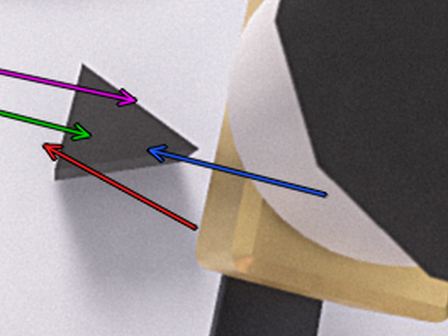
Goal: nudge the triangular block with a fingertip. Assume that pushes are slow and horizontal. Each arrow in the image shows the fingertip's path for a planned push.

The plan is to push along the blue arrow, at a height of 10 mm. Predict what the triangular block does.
It slides along with almost no turn.

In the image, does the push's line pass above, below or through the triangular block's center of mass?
Through it

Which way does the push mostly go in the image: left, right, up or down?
left
